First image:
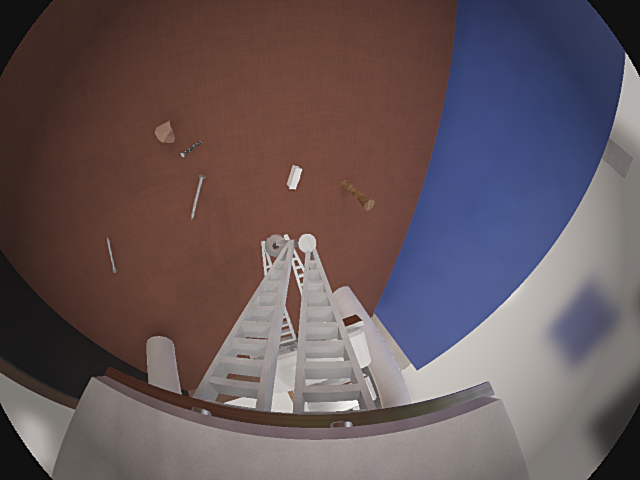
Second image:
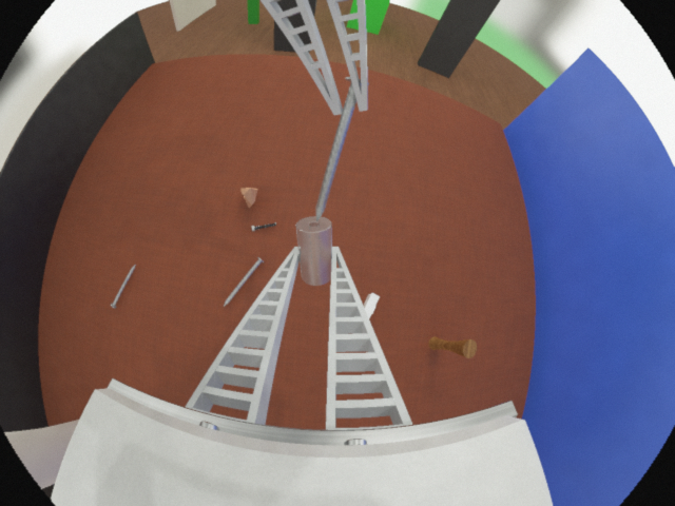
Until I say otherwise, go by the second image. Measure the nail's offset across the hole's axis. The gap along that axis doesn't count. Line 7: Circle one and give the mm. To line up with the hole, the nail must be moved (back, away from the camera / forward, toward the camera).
Forward, toward the camera, 2.2 mm
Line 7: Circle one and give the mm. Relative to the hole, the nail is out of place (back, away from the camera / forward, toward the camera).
Back, away from the camera, 2.2 mm
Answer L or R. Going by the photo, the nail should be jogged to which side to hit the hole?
L
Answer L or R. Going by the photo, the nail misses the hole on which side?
R
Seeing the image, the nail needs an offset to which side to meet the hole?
The left
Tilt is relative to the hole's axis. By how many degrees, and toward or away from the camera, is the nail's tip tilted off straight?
2 degrees, away from the camera.
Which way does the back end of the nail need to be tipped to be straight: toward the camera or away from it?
The back end needs to be tipped away from the camera.
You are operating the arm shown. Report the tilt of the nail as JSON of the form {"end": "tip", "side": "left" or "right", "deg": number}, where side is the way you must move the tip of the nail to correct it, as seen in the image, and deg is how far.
{"end": "tip", "side": "right", "deg": 15}
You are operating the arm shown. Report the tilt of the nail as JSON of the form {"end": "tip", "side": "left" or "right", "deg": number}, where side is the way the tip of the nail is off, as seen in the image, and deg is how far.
{"end": "tip", "side": "left", "deg": 15}
